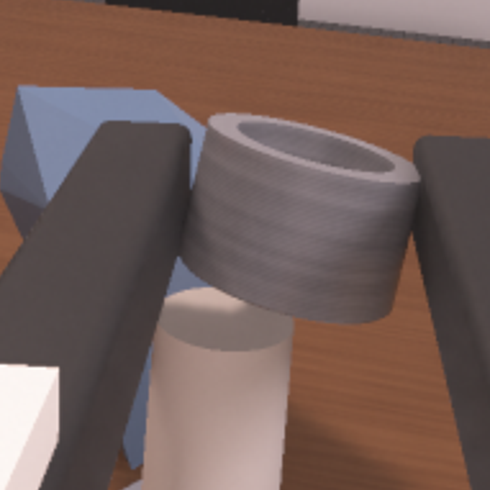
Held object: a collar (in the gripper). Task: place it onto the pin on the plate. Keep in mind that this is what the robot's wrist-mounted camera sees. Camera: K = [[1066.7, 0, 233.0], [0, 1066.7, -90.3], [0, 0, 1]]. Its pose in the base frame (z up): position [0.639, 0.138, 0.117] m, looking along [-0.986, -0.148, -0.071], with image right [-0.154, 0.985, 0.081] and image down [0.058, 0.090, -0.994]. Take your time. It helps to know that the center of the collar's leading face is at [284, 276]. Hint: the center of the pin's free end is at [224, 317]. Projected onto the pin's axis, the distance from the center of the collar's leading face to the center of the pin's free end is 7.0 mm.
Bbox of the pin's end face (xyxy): [155, 287, 294, 351]
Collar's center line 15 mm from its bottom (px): [314, 152]
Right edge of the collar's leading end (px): [391, 304]
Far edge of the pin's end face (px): [228, 288]
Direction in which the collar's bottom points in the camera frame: [-0.24, 0.97, -0.01]
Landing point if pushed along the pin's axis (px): [279, 334]

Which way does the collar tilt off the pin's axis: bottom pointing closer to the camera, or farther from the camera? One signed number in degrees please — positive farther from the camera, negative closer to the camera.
-5

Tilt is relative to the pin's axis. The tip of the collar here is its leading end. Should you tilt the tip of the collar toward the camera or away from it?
away

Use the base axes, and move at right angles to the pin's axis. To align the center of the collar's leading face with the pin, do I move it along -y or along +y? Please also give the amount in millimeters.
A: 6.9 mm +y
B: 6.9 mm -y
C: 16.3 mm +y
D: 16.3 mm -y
B

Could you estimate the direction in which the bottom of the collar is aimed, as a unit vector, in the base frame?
[0.11, -0.14, -0.98]

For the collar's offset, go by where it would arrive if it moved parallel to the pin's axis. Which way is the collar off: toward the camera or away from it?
Toward the camera, 2.9 mm.

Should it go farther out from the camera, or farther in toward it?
Farther out from the camera, 2.9 mm.

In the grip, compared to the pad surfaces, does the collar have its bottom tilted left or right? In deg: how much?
Left, 12°

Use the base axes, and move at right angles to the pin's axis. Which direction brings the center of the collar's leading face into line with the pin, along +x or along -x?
-x

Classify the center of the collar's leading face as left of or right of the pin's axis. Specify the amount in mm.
Right, 6.6 mm

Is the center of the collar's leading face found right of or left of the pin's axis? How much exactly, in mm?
Right, 6.6 mm

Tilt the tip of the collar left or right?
Right

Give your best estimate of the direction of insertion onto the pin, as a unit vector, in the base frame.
[0.00, 0.00, -1.00]
